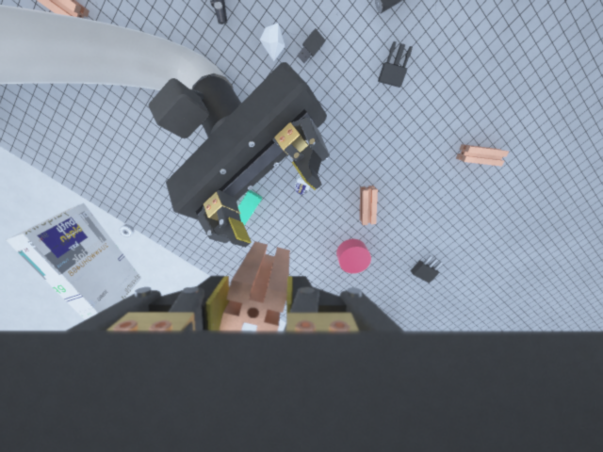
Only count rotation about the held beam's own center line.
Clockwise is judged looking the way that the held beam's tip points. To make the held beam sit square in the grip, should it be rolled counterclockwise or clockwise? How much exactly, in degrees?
15 degrees counterclockwise
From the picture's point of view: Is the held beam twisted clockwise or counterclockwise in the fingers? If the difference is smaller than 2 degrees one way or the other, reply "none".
clockwise
